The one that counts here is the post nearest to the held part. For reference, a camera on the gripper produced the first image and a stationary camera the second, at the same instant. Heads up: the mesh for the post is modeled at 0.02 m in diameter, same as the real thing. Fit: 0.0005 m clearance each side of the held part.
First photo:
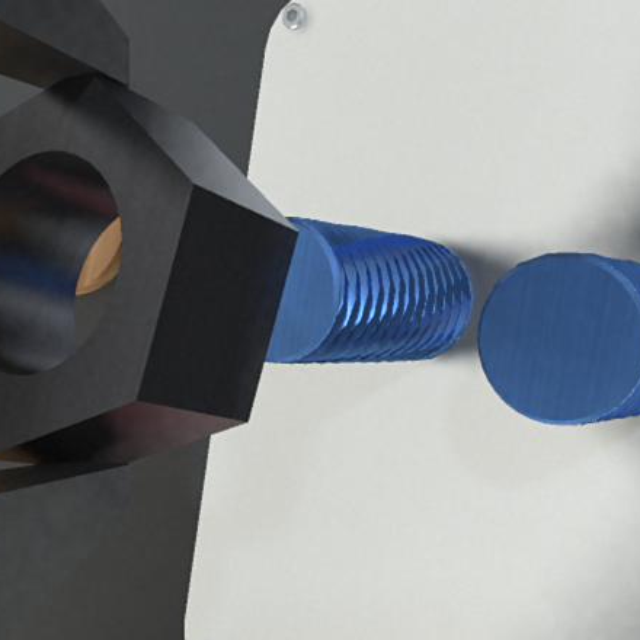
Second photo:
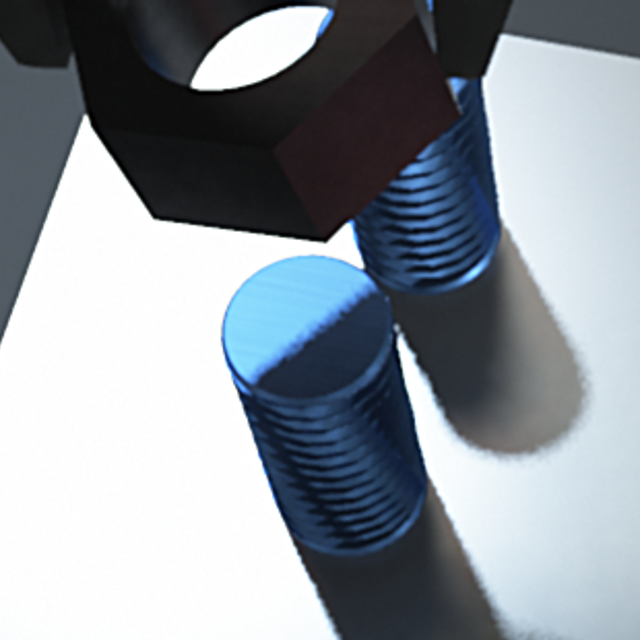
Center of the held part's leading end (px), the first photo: [149, 298]
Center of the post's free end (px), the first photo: [272, 289]
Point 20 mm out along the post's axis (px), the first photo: [179, 283]
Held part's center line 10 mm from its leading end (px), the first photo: [84, 277]
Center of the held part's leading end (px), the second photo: [288, 96]
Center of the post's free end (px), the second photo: [305, 326]
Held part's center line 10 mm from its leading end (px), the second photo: [256, 36]
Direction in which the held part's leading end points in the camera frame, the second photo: [0.19, 0.39, 0.90]
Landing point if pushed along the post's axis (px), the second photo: [332, 270]
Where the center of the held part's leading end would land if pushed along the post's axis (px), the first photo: [320, 306]
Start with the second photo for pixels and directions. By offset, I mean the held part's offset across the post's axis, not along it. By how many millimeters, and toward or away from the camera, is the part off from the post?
6.0 mm away from the camera.
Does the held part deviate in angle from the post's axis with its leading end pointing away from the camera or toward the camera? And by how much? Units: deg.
3° toward
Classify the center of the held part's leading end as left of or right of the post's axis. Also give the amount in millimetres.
4.4 mm right
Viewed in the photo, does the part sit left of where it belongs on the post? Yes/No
No
